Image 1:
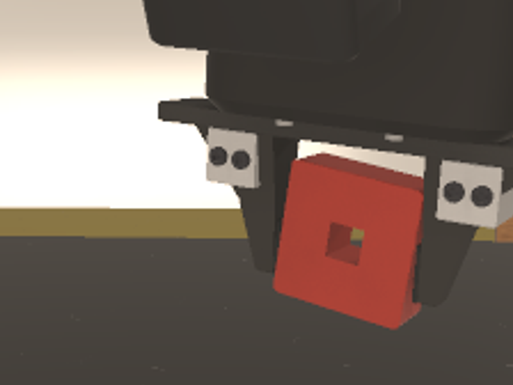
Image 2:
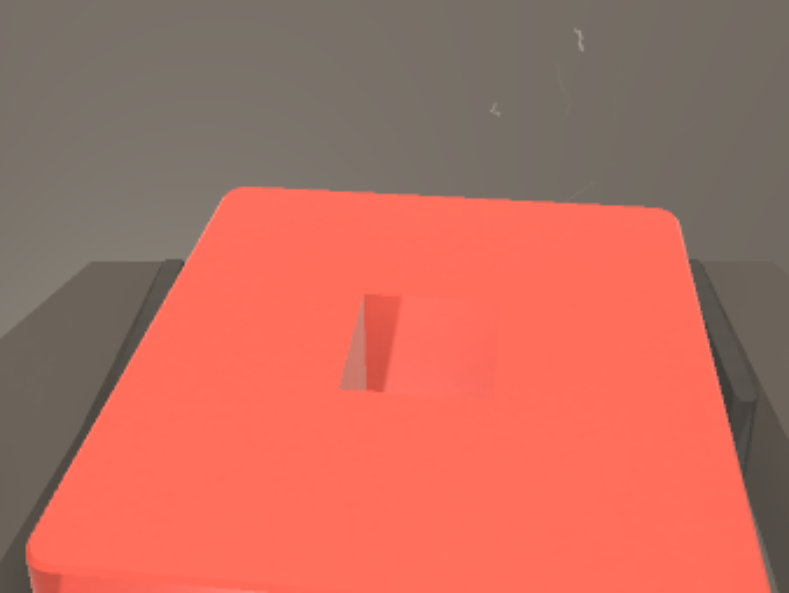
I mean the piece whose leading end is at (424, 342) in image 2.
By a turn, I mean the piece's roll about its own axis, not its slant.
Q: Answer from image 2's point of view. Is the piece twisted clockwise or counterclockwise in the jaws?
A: clockwise
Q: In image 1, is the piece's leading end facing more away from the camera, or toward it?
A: toward
